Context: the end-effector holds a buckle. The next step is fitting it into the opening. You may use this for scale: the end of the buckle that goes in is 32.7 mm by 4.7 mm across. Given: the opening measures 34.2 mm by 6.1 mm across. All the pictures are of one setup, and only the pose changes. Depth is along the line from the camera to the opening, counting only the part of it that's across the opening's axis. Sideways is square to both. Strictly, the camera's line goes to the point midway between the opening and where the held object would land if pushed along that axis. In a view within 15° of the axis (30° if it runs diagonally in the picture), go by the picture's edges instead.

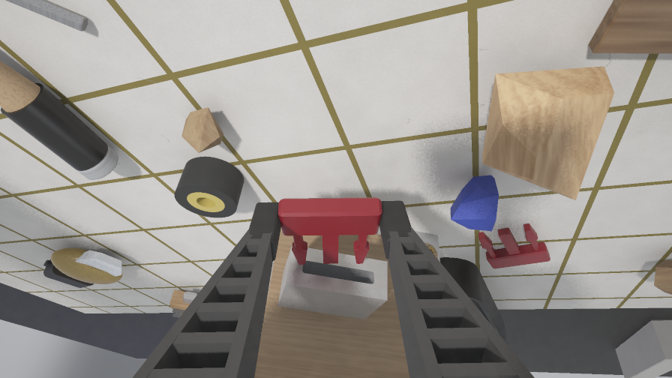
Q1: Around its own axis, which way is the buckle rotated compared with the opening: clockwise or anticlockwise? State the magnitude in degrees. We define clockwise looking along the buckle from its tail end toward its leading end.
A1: Anticlockwise, 5.6°
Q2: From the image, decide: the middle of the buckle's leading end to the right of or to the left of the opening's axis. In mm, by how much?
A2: Left, 6.4 mm
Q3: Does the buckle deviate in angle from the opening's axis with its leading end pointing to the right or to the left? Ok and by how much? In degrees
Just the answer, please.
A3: Right, 11.9°
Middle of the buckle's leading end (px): (330, 259)
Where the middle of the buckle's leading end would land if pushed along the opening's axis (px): (328, 263)
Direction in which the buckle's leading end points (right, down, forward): [-0.01, 0.57, 0.82]

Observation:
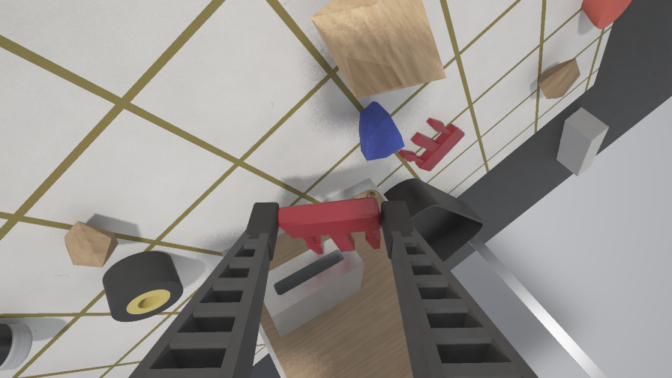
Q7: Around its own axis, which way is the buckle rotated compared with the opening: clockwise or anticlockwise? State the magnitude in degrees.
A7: Clockwise, 30.3°
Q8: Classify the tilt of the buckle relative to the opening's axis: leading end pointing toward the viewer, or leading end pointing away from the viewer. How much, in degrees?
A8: Away, 9.5°
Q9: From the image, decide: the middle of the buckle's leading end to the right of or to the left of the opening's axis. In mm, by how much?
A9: Right, 17.8 mm
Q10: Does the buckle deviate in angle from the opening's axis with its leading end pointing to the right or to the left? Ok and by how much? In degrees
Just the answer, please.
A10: Right, 12.3°
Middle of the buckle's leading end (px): (348, 246)
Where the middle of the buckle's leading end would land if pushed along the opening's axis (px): (347, 250)
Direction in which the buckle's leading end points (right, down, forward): [0.20, 0.41, 0.89]

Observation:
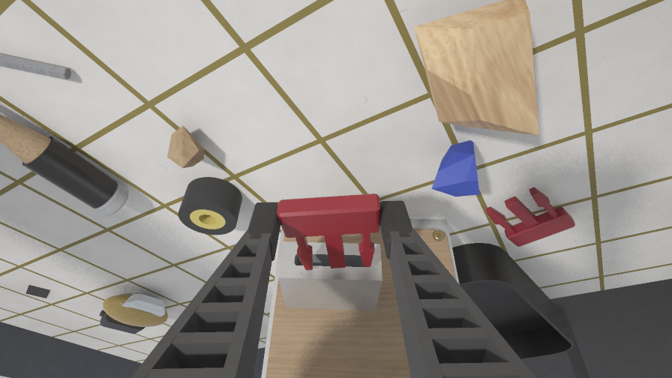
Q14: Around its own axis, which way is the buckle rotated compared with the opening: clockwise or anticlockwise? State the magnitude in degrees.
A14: Anticlockwise, 2.4°
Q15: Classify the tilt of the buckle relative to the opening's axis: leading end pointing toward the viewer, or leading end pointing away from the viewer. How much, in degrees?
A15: Away, 0.8°
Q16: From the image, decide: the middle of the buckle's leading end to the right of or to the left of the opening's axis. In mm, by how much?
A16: Right, 3.2 mm
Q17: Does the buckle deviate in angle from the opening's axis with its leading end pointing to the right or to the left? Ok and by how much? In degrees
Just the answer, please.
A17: Right, 5.2°
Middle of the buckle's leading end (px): (338, 263)
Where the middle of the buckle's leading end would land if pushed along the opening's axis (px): (337, 269)
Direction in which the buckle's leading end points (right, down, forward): [0.08, 0.62, 0.78]

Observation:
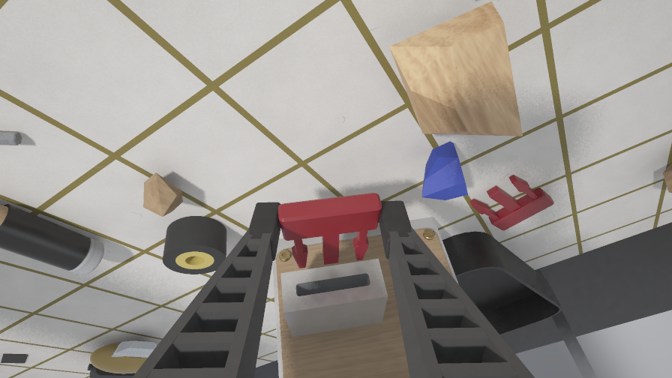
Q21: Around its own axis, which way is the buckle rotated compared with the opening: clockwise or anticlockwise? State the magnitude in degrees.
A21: Clockwise, 0.4°
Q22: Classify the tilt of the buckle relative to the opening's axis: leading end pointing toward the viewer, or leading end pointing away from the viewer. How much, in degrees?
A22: Away, 3.3°
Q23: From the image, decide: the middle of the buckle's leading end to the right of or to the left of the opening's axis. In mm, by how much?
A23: Left, 0.3 mm
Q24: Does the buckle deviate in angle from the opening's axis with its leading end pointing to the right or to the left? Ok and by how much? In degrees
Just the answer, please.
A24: Left, 1.4°
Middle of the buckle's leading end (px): (330, 259)
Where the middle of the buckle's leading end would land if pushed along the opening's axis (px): (331, 268)
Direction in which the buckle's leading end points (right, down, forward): [-0.01, 0.57, 0.82]

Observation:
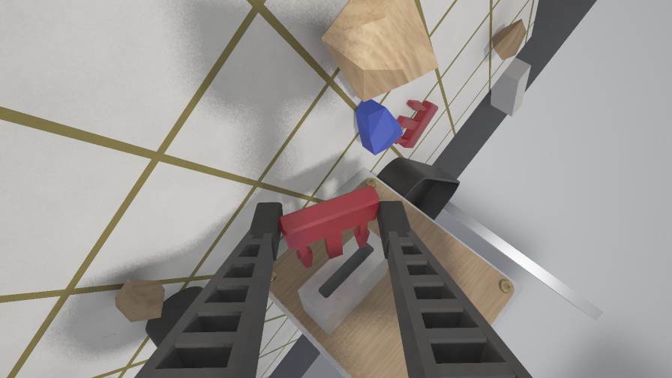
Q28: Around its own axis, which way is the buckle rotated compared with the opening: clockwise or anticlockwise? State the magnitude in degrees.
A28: Clockwise, 25.2°
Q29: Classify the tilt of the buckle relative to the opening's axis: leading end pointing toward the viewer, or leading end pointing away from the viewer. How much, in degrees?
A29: Away, 2.7°
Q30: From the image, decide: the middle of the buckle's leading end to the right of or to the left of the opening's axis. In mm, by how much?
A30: Left, 5.7 mm
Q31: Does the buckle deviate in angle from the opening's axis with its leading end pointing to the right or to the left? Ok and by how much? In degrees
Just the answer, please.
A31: Right, 1.3°
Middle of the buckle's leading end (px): (334, 252)
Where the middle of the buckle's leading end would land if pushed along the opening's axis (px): (335, 262)
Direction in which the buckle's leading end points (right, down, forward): [0.04, 0.49, 0.87]

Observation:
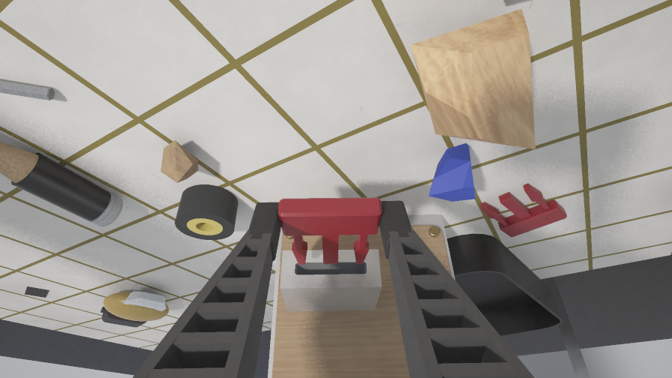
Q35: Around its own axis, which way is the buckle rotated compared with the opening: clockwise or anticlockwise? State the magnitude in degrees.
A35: 0.0°
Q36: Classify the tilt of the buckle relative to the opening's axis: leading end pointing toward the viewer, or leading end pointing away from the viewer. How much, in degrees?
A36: 0.0°
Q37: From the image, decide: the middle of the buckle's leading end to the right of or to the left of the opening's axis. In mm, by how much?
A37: 0.0 mm
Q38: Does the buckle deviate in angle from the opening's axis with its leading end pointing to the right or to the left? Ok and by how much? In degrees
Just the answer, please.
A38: 0.0°
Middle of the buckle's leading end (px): (330, 259)
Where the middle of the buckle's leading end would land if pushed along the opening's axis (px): (330, 268)
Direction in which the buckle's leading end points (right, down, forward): [-0.01, 0.57, 0.82]

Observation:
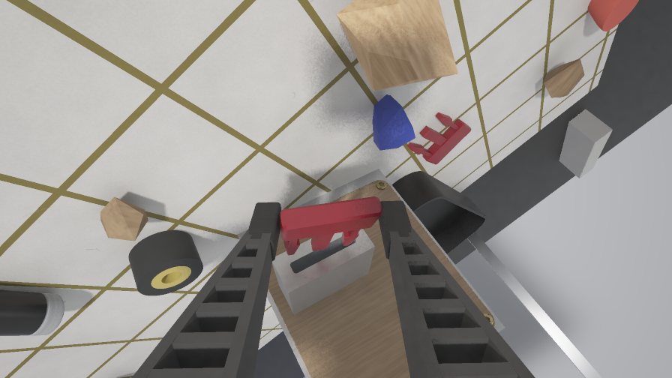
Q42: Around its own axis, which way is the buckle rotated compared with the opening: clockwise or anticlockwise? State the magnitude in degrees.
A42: Clockwise, 17.1°
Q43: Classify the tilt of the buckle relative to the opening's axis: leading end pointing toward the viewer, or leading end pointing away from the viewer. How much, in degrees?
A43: Away, 10.8°
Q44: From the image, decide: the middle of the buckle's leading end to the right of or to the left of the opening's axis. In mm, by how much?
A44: Left, 2.4 mm
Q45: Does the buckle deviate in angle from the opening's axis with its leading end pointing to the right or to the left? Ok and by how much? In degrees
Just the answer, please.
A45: Left, 7.3°
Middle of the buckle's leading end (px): (318, 245)
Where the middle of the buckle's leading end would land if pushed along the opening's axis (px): (318, 253)
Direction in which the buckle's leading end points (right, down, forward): [-0.16, 0.40, 0.91]

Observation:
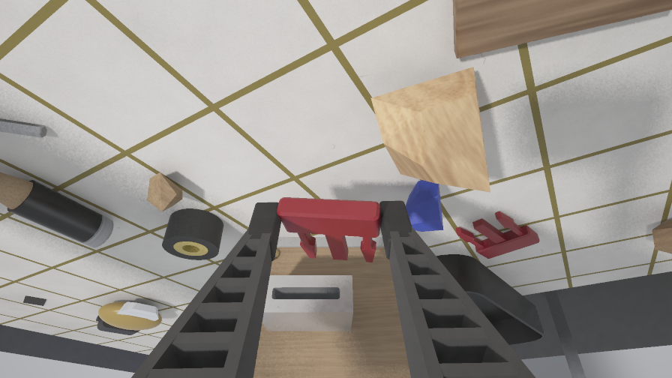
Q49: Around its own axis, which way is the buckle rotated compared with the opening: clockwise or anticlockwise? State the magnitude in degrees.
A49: Clockwise, 7.3°
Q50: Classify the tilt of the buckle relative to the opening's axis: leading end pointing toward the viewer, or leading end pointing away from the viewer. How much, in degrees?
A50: Away, 2.6°
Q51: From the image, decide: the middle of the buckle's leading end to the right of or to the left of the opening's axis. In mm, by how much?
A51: Right, 17.7 mm
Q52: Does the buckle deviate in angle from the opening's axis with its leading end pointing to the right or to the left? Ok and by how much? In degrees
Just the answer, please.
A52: Right, 7.3°
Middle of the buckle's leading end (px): (340, 255)
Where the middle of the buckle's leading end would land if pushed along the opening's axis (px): (340, 277)
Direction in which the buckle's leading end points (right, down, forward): [0.12, 0.52, 0.85]
